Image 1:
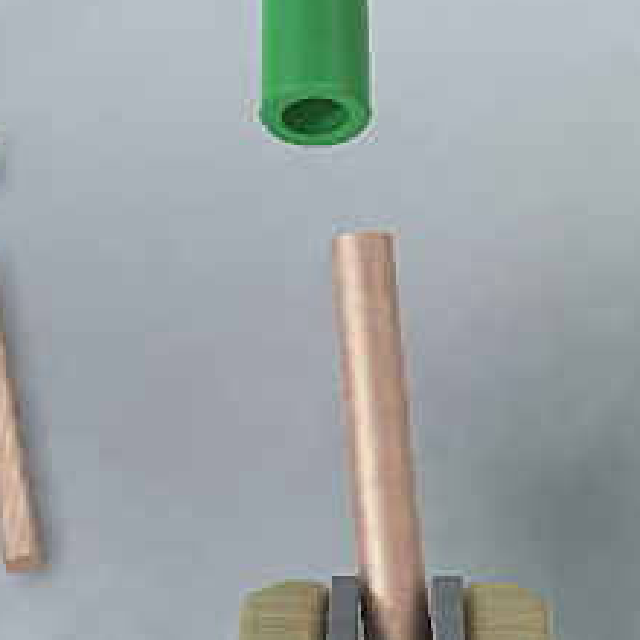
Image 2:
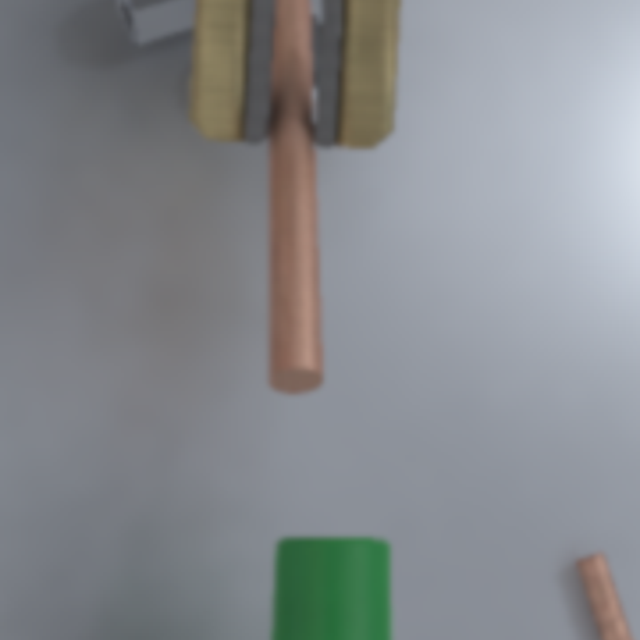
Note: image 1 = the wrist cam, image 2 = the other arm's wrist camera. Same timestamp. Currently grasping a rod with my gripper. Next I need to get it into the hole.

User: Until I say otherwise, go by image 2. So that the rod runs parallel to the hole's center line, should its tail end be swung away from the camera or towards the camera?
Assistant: Towards

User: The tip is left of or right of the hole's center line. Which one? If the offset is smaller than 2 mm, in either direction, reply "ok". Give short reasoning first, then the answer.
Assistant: Tip at x=295, y=381, hole at x=333, y=539
Gap along the axis ≈ 12.4 mm
Pushed straight in, it lands at x=289, y=538
Its miss has a component of 43.8 px left
Scale that way ≈ 11.87 px/mm
Offset = 43.8 / 11.87 = 3.7 mm
So: Left

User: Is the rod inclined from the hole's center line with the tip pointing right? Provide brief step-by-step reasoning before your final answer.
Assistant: Tip at x=295, y=381
30 mm back along its center line: x=291, y=122
If it were straight, that would be at x=307, y=82
The difference has a component of 15.9 px left
At about 9.09 px/mm, that's 15.9 / 9.09 = 1.7 mm
Its tail end leans asin(1.7 / 30) = 3° that way, so its tip points right
So: Yes

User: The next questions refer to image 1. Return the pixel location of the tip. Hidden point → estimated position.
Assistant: x=361, y=240

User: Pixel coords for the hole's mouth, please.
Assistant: x=315, y=118

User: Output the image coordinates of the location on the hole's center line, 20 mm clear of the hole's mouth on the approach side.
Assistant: x=316, y=327

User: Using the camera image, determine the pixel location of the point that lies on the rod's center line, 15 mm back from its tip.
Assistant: x=378, y=427

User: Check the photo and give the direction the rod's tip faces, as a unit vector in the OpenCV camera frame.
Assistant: [-0.09, -0.92, 0.38]

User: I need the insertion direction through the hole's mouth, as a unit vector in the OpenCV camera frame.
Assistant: [-0.03, -0.79, 0.61]

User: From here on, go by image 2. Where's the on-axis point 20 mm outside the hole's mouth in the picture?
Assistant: x=337, y=297

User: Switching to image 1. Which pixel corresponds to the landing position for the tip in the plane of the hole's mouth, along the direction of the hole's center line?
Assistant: x=358, y=115

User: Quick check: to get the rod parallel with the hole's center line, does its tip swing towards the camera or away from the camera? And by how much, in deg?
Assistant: 16° away

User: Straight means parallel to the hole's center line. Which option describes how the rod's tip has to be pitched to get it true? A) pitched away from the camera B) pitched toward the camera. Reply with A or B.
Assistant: A
